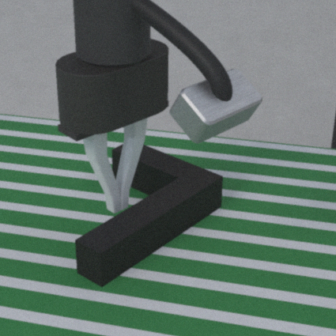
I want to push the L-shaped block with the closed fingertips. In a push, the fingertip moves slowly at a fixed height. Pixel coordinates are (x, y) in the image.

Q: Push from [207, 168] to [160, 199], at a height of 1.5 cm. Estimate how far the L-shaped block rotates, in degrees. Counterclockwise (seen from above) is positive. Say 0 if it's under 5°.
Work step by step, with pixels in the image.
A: In the image, it goes mostly left.
The center of mass is at [153, 203].
The push's line passes through the center of mass.
Pushing left, through the center of mass, slides it with almost no turn.
Answer: 0
